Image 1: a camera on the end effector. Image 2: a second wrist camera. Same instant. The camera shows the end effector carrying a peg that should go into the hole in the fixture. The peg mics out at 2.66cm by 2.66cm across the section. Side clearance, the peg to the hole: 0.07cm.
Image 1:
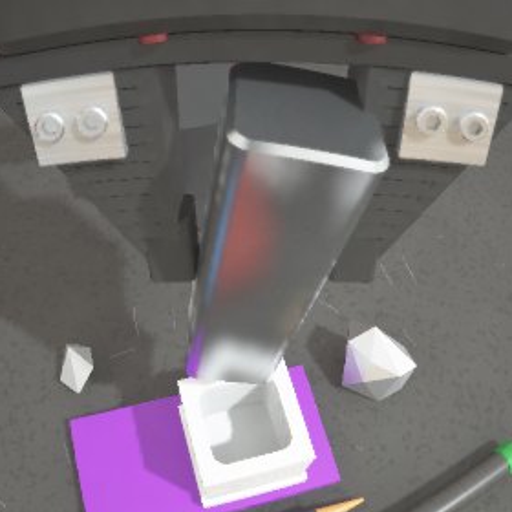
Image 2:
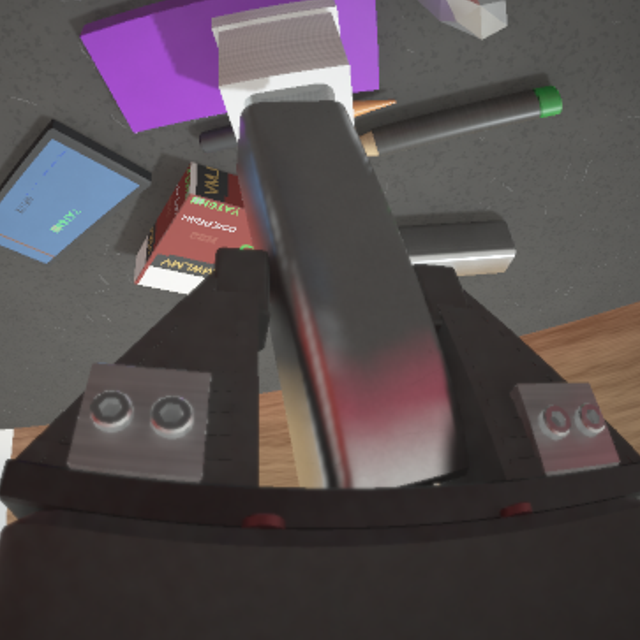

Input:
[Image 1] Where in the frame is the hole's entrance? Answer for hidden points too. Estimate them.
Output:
[245, 418]

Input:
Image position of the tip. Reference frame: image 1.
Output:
[229, 343]

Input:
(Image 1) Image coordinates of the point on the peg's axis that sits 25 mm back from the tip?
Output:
[243, 300]

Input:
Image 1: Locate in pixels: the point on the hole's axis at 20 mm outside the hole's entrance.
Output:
[247, 399]

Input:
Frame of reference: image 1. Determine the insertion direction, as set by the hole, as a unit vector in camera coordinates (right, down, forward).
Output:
[-0.06, 0.40, 0.92]

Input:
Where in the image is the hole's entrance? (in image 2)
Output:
[293, 121]

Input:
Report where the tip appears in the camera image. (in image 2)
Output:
[288, 138]

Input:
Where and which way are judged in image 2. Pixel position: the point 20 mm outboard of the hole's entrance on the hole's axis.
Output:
[300, 167]

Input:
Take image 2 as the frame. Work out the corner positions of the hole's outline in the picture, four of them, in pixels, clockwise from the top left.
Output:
[240, 96], [333, 81], [339, 145], [258, 157]

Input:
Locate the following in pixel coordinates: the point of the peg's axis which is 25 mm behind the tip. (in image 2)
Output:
[312, 212]

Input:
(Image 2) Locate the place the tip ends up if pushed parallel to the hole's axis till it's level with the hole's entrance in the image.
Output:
[280, 80]

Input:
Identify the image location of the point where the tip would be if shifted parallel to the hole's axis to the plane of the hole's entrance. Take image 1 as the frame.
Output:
[228, 374]

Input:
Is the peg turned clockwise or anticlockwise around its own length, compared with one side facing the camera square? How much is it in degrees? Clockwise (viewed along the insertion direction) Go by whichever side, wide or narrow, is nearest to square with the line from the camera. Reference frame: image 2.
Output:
21 degrees clockwise

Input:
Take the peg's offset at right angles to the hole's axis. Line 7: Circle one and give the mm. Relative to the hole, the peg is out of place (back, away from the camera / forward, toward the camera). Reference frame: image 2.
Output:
Forward, toward the camera, 17.1 mm

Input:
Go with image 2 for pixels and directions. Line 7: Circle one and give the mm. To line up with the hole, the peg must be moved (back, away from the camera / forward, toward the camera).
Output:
Back, away from the camera, 17.1 mm

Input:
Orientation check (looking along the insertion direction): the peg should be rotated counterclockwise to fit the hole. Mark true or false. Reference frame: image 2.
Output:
True

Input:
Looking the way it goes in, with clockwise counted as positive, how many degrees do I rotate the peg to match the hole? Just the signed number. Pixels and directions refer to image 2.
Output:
-16

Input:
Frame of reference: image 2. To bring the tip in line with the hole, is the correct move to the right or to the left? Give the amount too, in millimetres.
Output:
2.1 mm right

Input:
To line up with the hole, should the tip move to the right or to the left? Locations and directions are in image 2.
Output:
Right
